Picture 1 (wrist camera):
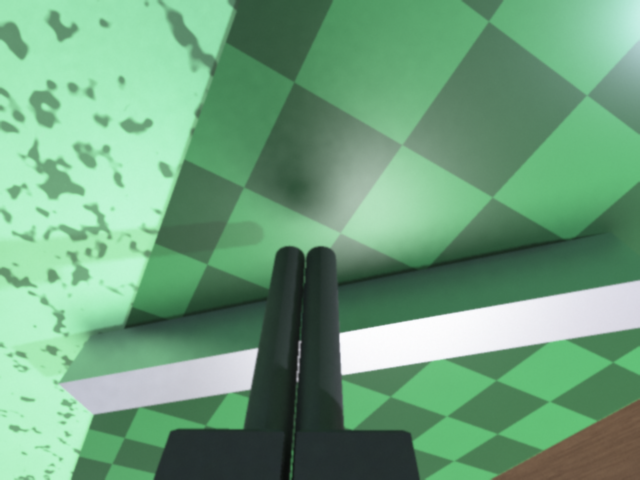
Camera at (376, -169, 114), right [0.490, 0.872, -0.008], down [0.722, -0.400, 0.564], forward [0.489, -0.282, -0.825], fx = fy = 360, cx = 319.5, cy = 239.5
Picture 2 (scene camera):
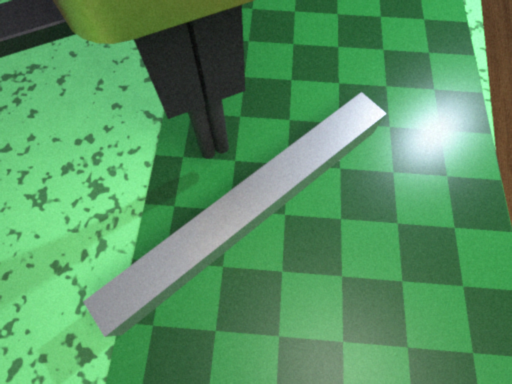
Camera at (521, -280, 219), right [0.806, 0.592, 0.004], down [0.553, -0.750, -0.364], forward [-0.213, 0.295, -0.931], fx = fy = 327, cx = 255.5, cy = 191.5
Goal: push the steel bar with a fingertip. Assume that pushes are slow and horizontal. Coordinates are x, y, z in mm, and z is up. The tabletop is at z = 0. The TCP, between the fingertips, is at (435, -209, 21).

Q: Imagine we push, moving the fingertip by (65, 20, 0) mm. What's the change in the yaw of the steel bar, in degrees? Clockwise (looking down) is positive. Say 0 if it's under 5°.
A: 15

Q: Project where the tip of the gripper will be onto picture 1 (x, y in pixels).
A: (431, 352)

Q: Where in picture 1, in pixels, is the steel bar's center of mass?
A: (328, 331)

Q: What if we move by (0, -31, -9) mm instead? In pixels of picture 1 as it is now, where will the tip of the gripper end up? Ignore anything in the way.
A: (235, 275)
